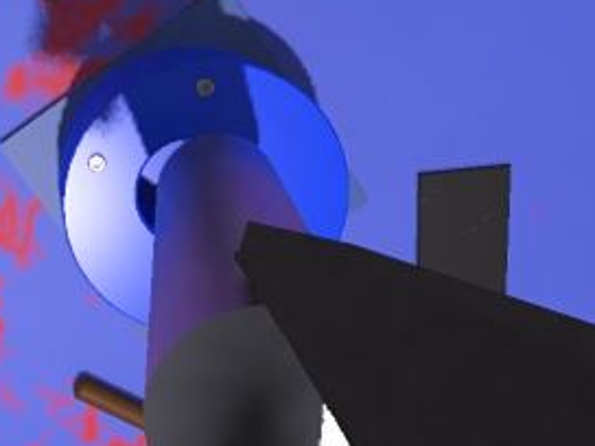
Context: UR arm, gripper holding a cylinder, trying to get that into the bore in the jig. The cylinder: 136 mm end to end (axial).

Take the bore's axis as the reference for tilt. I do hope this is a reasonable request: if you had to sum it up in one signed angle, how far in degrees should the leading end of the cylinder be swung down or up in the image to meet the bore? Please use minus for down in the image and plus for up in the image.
+2°

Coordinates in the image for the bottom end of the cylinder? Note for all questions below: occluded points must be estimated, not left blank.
x=217, y=191

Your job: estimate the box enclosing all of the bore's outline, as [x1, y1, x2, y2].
[137, 139, 246, 244]

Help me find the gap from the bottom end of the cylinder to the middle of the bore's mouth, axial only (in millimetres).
27

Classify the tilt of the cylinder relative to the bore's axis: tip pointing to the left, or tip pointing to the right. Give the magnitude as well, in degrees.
9° right

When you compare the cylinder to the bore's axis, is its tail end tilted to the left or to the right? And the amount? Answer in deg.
9° left

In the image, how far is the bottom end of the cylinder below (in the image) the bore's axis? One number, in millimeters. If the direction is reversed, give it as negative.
-7

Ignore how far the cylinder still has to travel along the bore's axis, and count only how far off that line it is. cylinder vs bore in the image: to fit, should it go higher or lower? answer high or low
low

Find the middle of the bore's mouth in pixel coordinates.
x=192, y=192

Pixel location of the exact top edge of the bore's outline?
x=195, y=139

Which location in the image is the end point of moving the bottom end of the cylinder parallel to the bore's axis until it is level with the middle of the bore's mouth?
x=198, y=168

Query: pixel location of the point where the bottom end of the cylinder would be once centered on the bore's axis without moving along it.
x=209, y=218

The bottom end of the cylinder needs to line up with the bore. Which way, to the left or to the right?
Left

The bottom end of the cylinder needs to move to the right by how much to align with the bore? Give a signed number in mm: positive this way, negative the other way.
-1

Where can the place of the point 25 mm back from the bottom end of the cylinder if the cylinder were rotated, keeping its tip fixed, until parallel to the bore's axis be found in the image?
x=237, y=217

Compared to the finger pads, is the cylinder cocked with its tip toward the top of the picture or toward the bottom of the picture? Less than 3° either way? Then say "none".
none
